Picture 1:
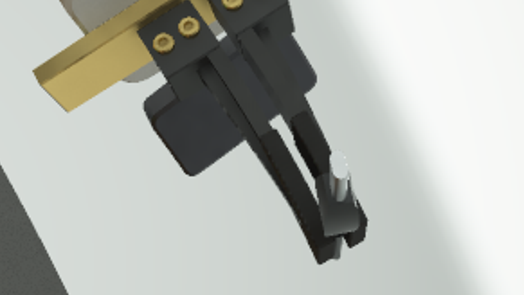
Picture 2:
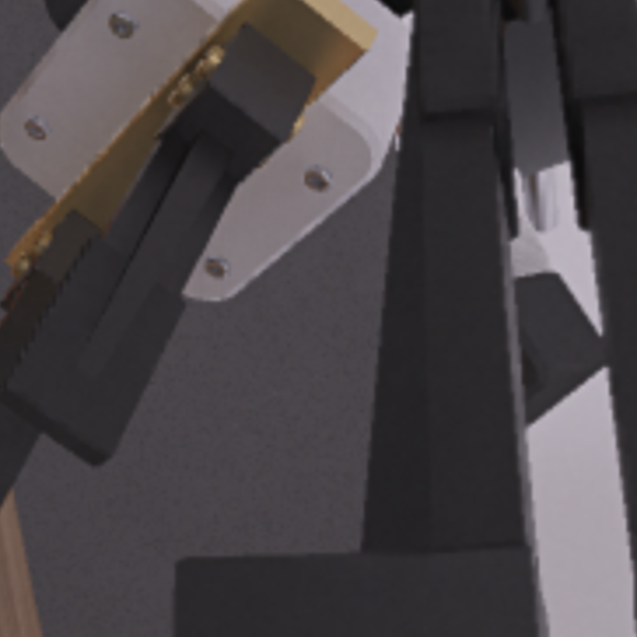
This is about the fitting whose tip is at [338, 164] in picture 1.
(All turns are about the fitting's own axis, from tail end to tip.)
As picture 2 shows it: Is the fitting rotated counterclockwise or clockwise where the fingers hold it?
Counterclockwise
